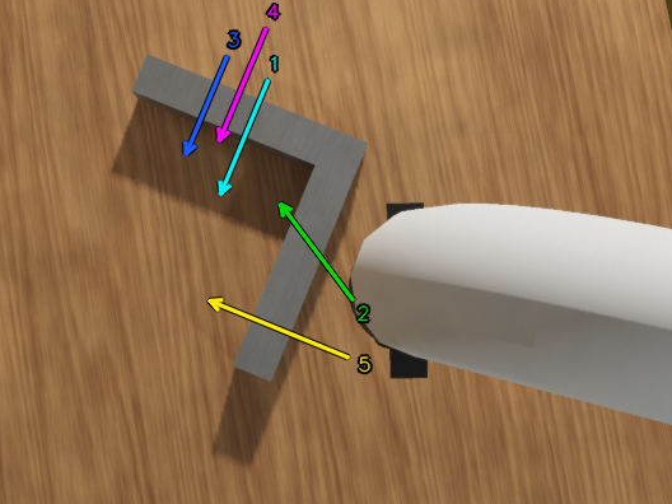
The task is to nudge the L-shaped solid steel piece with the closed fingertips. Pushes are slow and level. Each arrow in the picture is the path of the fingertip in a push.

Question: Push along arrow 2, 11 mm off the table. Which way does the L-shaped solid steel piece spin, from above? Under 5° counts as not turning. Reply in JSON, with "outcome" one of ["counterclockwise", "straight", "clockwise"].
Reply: {"outcome": "straight"}
